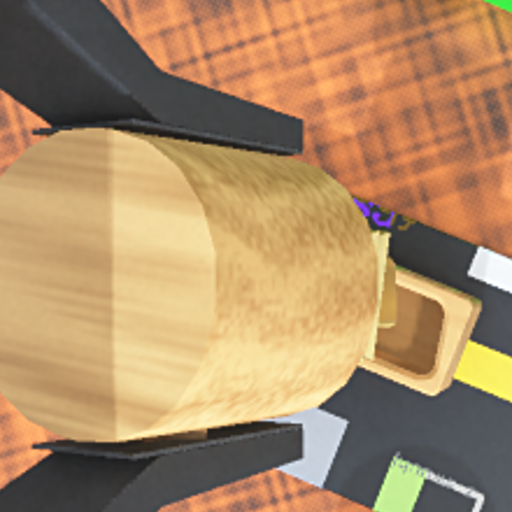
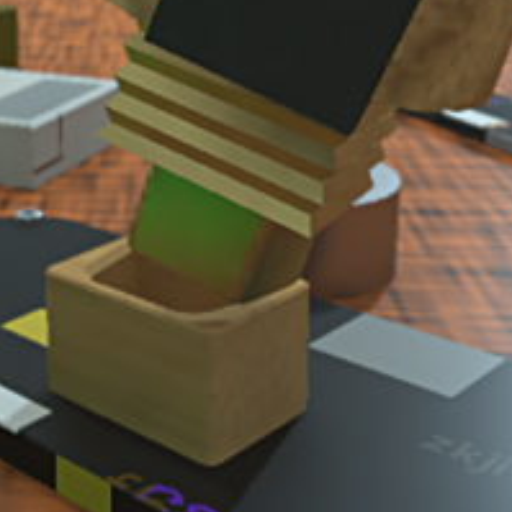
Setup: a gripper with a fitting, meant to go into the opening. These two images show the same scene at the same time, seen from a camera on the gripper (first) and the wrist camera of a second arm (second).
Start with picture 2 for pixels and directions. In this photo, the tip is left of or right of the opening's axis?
right

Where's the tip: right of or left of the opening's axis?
right
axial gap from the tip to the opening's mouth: 5 mm
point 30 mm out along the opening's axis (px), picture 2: (172, 14)
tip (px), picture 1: (357, 286)
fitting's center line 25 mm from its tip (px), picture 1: (270, 285)

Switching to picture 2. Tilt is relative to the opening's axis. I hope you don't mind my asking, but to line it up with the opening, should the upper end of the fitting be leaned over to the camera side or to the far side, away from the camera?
Far side

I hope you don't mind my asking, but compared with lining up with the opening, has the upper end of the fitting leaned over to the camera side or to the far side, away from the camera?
Camera side

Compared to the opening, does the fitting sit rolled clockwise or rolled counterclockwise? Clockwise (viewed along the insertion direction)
counterclockwise

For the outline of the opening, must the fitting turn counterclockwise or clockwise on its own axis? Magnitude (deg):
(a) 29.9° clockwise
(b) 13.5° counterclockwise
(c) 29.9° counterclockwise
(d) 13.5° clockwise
d
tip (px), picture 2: (202, 260)
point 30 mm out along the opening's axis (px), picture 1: (351, 328)

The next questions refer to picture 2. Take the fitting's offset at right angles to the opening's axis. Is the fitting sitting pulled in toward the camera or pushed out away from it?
Pulled in toward the camera, 8 mm.

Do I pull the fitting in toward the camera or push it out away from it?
Push it out away from the camera, 8 mm.
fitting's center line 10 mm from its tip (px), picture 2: (231, 177)
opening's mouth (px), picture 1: (391, 323)
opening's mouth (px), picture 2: (173, 275)
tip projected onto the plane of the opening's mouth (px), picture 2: (202, 304)
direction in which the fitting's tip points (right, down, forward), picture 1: [0.38, 0.00, 0.93]
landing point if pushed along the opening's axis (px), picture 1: (363, 286)

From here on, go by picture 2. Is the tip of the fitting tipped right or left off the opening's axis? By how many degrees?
16.8° left

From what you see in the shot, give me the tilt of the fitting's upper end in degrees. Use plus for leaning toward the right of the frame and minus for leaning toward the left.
16.8°

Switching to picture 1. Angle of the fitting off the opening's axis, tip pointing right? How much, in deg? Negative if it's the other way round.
17.4
